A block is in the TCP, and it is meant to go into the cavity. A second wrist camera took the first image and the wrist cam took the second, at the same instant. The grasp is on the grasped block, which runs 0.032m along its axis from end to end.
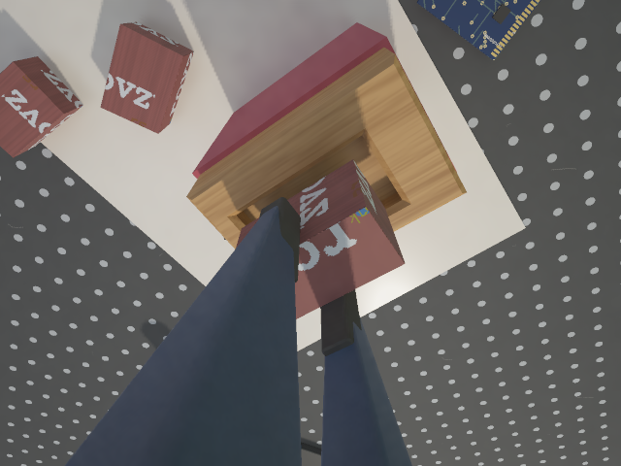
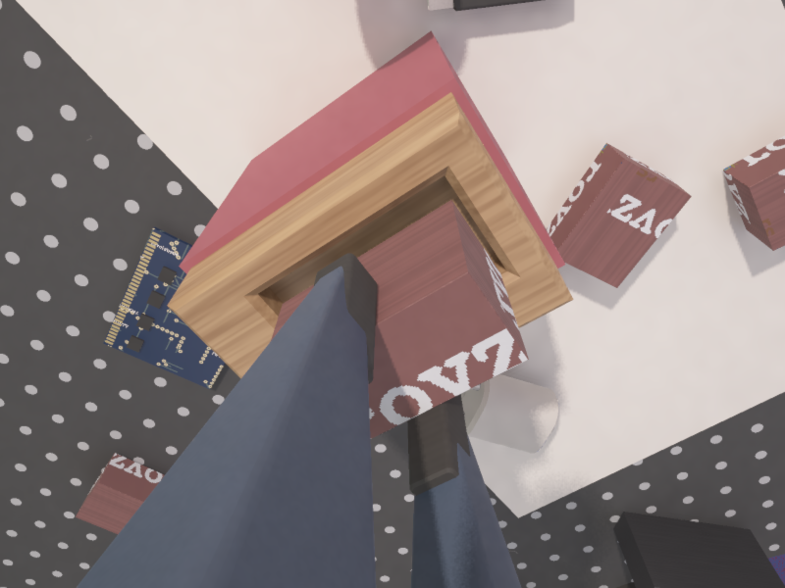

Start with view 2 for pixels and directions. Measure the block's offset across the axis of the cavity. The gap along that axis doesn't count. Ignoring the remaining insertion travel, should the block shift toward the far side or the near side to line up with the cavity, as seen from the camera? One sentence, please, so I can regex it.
It should shift toward the far side.
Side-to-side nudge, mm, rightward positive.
-2.0 mm
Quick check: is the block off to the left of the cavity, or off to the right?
It's off to the right.
